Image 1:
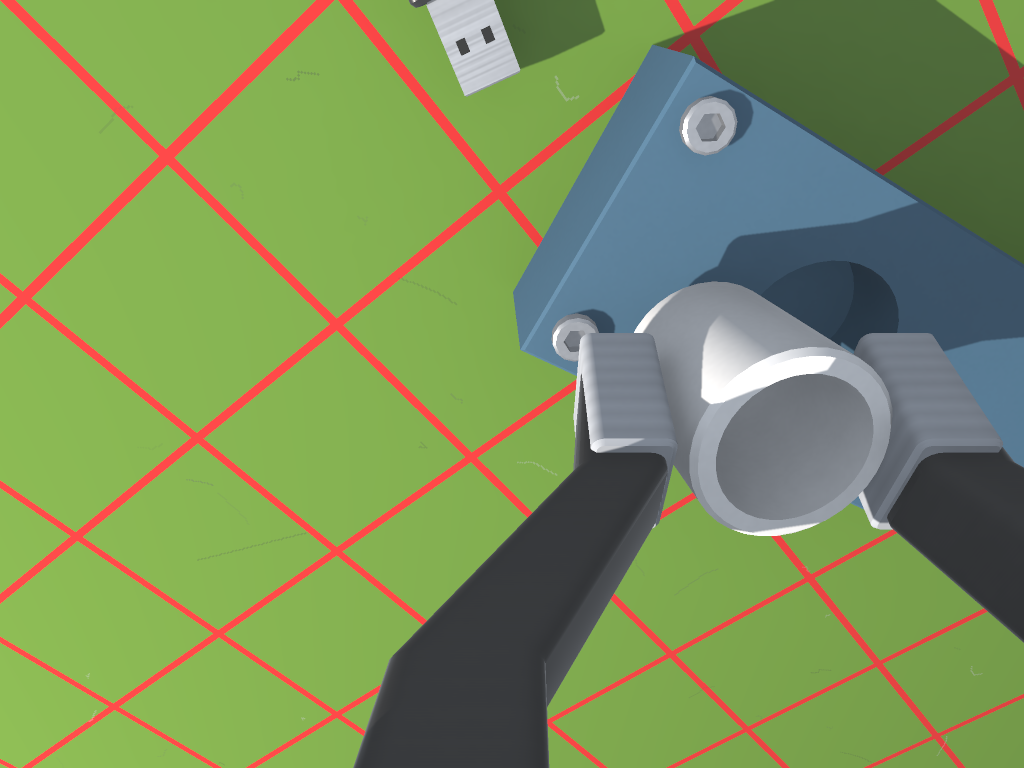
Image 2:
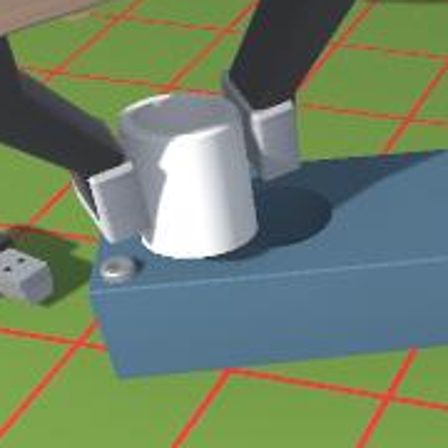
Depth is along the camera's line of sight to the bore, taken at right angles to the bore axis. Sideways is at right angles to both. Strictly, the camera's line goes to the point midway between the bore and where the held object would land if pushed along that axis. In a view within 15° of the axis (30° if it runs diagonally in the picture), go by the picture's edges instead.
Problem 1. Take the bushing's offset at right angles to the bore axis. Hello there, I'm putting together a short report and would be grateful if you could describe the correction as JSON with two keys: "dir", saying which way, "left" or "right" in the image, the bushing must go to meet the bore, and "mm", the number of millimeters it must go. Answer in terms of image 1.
{"dir": "right", "mm": 13.5}
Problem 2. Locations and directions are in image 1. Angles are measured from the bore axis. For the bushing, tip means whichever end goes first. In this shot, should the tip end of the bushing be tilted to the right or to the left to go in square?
It should be tilted to the right.
